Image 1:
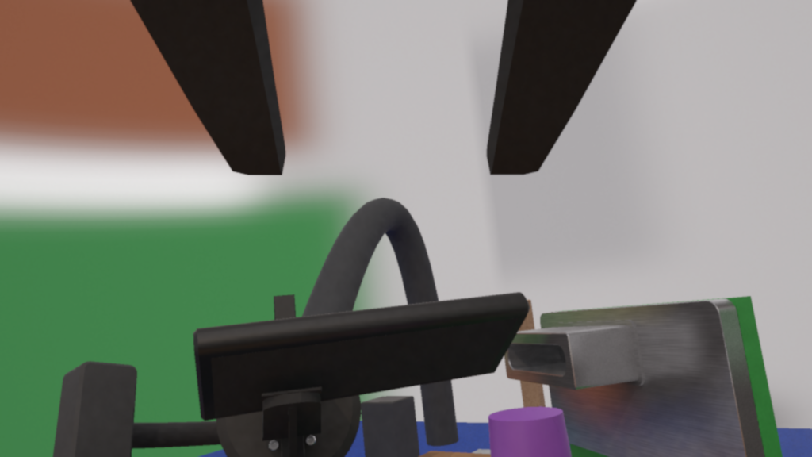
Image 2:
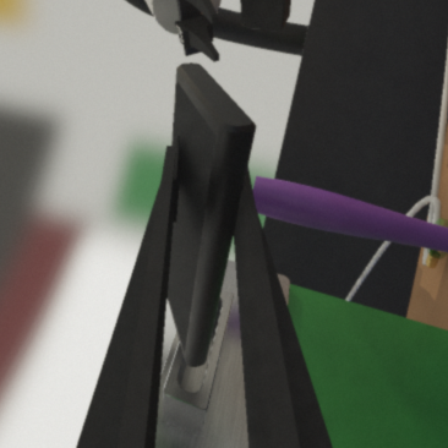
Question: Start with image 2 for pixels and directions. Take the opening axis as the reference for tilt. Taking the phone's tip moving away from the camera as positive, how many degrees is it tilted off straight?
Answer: -3°
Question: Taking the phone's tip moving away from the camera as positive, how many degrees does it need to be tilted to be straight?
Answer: 3°
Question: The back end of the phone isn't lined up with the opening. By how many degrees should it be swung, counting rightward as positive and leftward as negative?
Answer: -2°
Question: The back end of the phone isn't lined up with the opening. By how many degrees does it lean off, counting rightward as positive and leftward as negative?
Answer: +2°
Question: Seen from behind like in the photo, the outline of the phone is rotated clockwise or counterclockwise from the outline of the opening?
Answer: counterclockwise
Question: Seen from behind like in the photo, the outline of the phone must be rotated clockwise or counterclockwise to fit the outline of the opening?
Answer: clockwise
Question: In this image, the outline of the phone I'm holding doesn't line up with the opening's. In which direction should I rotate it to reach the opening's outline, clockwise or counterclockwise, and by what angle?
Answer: Clockwise, 34°.
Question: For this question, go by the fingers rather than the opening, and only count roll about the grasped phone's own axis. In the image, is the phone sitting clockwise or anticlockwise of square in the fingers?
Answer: anticlockwise
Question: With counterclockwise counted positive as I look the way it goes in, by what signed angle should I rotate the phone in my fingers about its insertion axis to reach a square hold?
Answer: -19°
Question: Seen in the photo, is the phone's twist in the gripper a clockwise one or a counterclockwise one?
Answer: It's a counterclockwise twist.
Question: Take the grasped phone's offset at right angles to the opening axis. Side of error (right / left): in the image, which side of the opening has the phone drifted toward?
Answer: Left
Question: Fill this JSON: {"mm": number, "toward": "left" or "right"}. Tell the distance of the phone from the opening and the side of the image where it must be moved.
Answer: {"mm": 10.9, "toward": "right"}
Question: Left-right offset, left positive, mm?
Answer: 10.9 mm
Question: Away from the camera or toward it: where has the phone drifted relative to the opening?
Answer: Away from it
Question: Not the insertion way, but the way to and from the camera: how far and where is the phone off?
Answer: 3.2 mm too far from the camera
